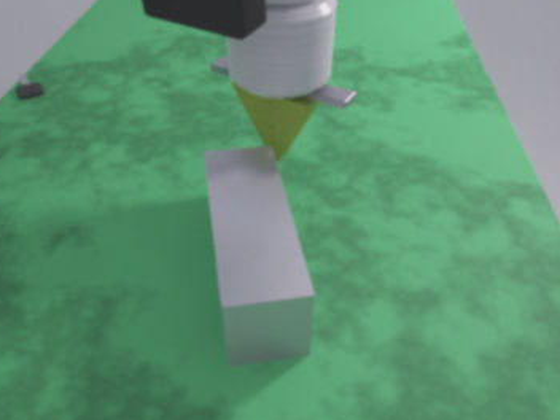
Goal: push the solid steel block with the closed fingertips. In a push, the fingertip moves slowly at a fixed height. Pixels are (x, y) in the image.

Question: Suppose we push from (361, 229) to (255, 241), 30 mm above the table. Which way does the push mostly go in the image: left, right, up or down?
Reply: left

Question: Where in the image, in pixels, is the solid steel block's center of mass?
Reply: (252, 245)

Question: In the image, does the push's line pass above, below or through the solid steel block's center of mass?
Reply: Through it

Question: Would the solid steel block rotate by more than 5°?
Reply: No.
